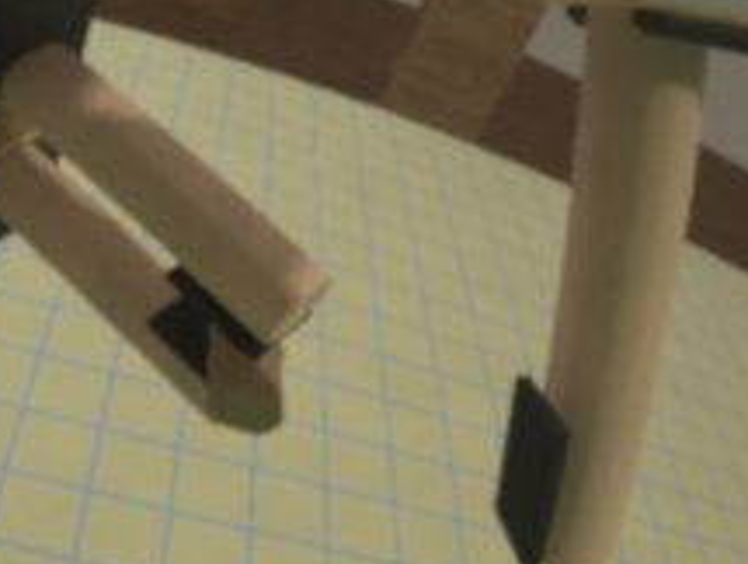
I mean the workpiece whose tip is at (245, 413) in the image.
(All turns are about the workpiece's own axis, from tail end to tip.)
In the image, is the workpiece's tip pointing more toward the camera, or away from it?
Toward

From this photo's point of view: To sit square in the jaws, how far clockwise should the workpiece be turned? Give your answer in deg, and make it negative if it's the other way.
-10
